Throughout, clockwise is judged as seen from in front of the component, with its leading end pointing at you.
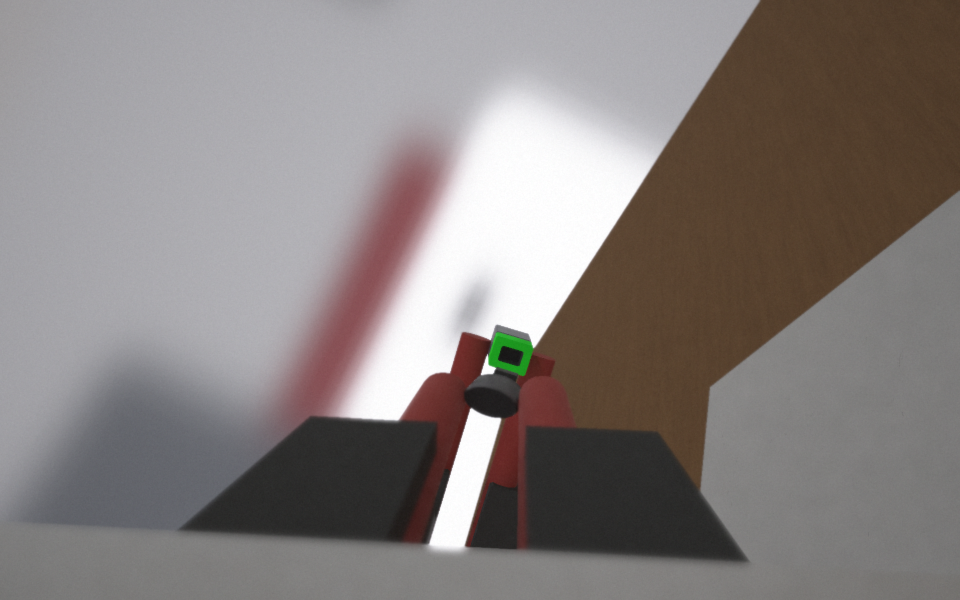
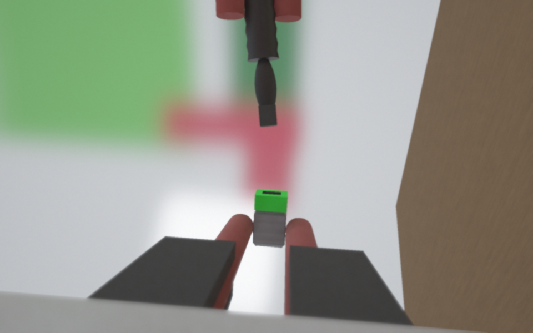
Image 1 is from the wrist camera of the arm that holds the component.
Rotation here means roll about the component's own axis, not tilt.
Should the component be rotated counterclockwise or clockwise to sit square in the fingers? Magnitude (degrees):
clockwise, 15 deg

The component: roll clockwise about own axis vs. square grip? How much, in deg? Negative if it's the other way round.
-15
